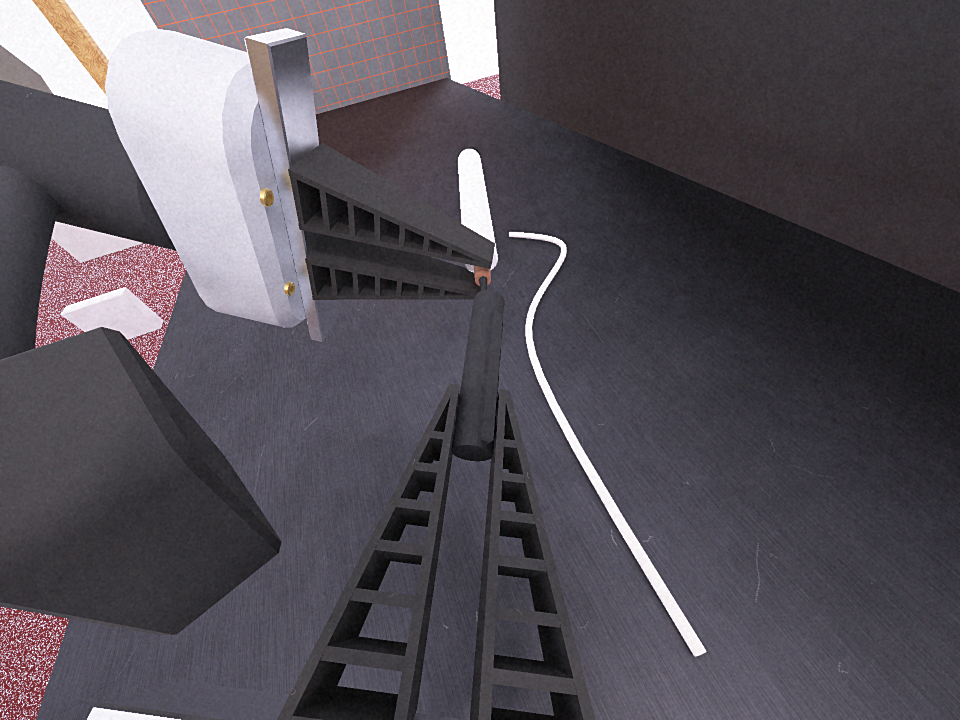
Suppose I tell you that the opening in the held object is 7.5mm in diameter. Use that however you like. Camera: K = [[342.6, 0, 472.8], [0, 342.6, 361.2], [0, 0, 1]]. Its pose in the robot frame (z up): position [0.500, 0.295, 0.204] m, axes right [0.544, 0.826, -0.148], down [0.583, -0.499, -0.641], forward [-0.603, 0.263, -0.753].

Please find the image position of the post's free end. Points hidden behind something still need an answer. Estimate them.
(484, 294)

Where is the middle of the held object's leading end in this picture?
(489, 301)

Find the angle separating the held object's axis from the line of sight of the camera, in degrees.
44°

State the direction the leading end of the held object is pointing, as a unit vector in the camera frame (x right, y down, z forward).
[0.10, -0.81, 0.58]

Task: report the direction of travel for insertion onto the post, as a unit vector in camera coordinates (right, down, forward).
[-0.05, -0.75, 0.66]

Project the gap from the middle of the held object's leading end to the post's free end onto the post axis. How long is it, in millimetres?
3 mm

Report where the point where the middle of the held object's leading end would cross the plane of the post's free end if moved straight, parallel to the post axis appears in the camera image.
(488, 295)

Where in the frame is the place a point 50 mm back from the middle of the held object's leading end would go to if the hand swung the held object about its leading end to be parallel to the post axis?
(505, 429)

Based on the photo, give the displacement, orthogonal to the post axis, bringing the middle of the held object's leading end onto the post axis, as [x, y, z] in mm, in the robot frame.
[-0.6, -1.0, 0.8]

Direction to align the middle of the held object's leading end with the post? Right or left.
left

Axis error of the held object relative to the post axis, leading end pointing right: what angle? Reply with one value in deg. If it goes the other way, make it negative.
9

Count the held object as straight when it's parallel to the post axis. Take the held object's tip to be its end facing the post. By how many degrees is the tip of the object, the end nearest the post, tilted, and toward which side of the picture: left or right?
9° to the right

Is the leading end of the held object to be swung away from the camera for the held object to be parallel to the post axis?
yes

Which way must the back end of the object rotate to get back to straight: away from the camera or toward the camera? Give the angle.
Toward the camera, 4°

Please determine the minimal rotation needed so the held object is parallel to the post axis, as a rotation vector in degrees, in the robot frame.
[-2, -3, 10]

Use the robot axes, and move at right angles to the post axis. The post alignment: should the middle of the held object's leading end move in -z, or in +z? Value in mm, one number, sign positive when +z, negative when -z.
1

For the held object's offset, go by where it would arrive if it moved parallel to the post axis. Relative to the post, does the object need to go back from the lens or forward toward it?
Forward toward the lens, 1 mm.

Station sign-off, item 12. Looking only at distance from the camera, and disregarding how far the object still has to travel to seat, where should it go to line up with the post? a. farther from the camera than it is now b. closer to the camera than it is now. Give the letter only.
b

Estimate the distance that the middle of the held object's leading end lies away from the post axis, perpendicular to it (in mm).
1 mm
